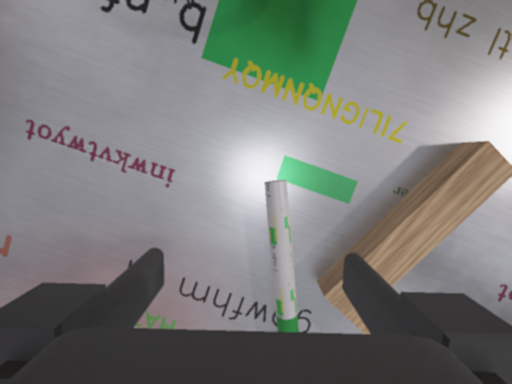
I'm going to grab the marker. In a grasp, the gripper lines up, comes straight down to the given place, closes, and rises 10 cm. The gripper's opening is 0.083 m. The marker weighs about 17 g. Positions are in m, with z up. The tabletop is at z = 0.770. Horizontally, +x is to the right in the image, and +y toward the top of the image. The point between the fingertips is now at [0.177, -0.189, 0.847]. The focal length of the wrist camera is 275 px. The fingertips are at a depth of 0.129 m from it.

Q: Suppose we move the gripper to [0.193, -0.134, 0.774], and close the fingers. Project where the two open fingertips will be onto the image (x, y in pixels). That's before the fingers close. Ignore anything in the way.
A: [218, 150] and [336, 153]

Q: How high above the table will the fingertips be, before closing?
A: 0.004 m

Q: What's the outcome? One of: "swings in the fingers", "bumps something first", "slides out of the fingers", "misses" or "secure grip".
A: misses
